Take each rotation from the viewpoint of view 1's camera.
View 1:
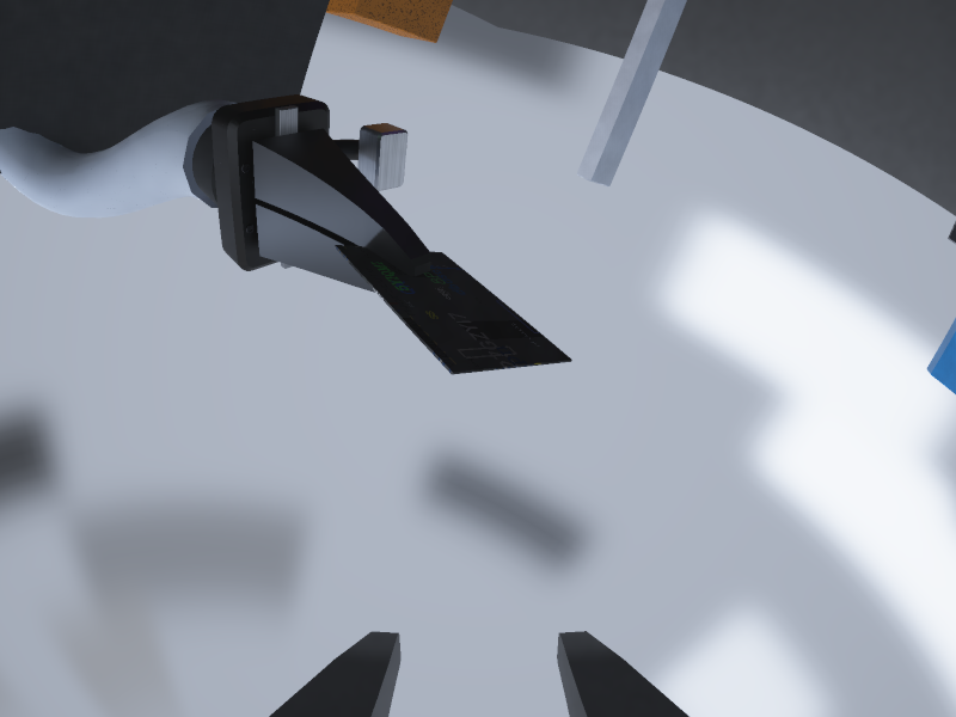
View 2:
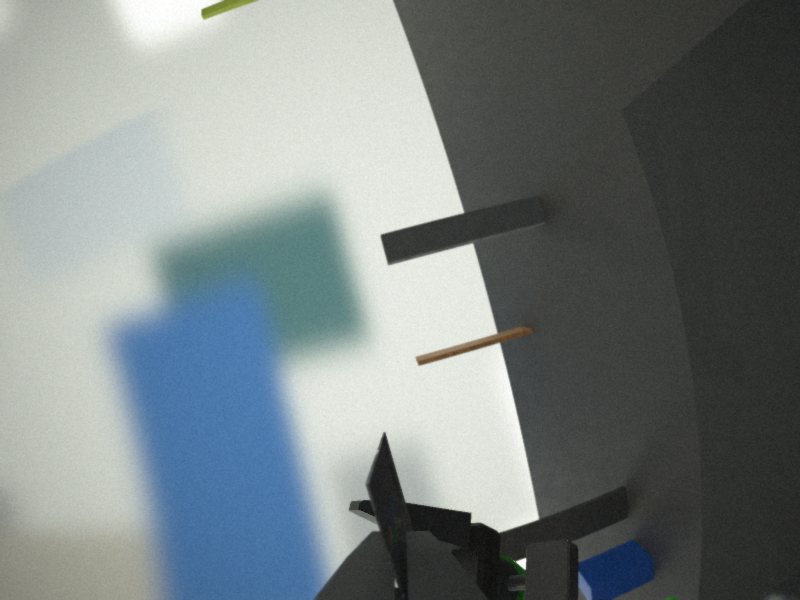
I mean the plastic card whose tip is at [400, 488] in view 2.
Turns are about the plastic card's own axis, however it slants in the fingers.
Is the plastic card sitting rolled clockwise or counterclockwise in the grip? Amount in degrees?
Clockwise, 15 degrees

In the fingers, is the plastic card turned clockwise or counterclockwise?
Clockwise
